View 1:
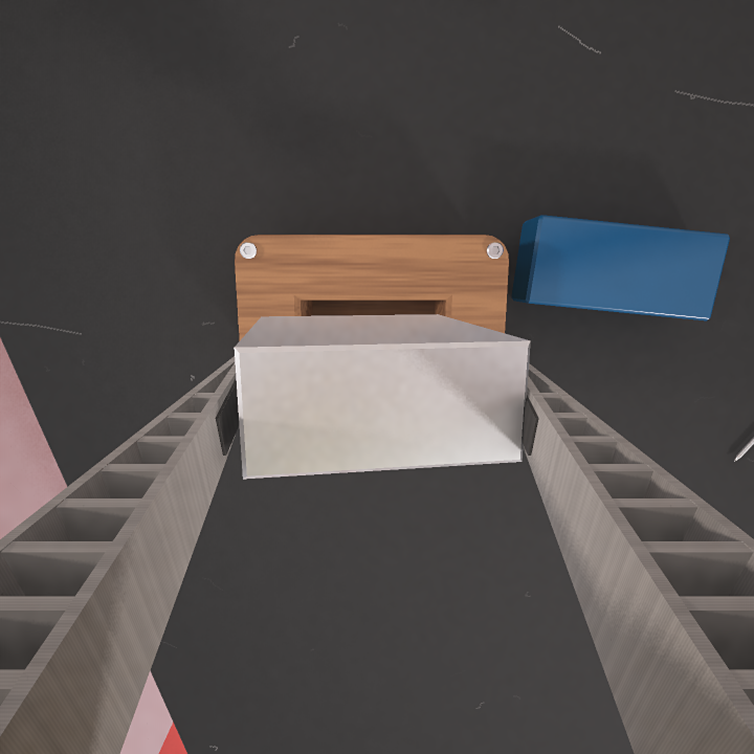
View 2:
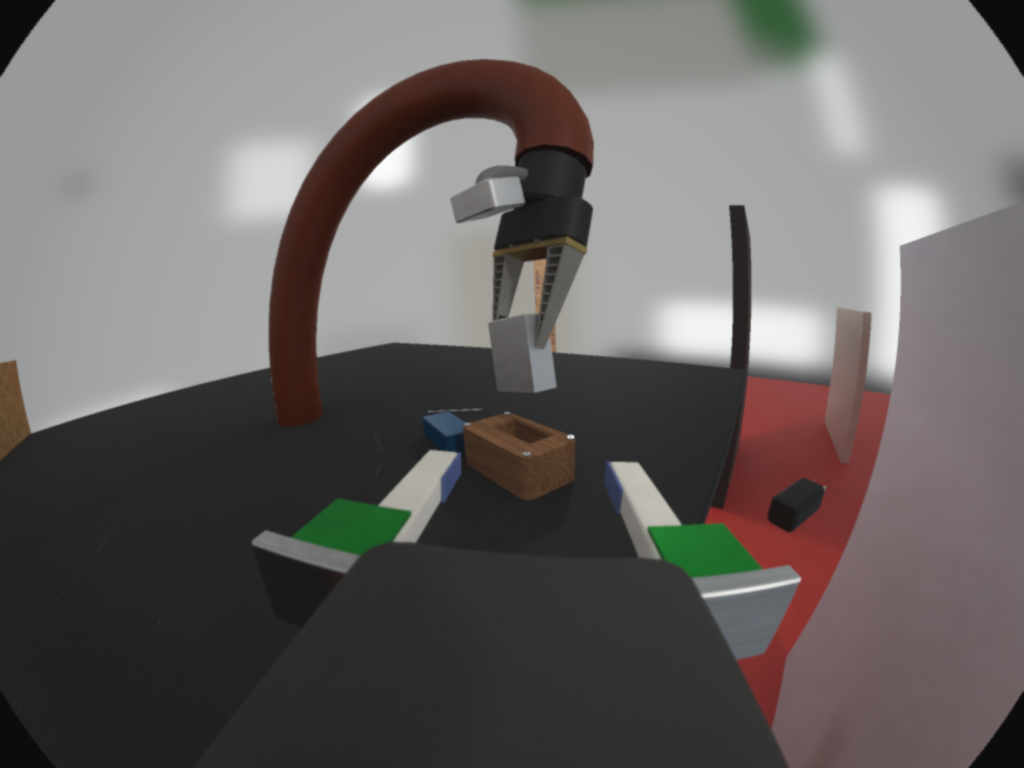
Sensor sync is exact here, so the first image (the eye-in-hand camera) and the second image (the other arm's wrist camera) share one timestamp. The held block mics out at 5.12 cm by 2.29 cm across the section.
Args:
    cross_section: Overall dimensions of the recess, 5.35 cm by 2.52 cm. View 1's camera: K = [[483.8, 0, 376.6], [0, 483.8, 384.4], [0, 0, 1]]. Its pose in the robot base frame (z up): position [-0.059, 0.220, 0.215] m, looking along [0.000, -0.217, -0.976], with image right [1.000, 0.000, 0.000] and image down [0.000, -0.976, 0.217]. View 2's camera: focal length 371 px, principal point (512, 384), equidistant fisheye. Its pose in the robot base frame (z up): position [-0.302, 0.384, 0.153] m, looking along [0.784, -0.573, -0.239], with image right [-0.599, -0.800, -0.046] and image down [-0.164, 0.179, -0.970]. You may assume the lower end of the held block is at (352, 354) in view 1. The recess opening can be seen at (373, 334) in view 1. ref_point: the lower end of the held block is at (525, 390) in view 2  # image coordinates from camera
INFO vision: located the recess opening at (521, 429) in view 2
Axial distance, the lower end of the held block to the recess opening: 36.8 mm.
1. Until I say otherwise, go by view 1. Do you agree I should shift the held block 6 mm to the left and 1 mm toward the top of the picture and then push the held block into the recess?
No. That move goes the wrong way. Tilt the held block's back end 9.0 degrees to the left, pivoting on its leading end. Move the held block 6 mm to the right and 1 mm toward the top of the picture. Then guide it straight in.
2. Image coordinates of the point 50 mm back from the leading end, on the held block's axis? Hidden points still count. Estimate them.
(379, 394)
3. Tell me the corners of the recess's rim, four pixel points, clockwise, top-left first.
(299, 300), (446, 300), (444, 368), (301, 368)
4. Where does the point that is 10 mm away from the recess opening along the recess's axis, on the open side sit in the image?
(372, 338)
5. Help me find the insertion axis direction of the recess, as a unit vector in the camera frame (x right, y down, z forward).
[0.00, -0.22, 0.98]
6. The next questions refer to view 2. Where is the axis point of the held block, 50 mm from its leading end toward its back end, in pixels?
(517, 330)
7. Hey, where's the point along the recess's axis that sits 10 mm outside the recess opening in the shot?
(521, 419)
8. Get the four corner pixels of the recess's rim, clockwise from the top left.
(492, 425), (514, 419), (553, 434), (530, 442)
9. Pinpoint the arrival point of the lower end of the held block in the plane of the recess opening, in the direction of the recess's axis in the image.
(527, 431)
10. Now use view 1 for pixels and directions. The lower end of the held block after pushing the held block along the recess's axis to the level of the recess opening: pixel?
(357, 338)
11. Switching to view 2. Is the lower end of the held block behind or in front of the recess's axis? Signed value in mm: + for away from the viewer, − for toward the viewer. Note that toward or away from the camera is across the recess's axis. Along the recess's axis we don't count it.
-4
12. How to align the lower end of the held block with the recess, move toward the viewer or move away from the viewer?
Away
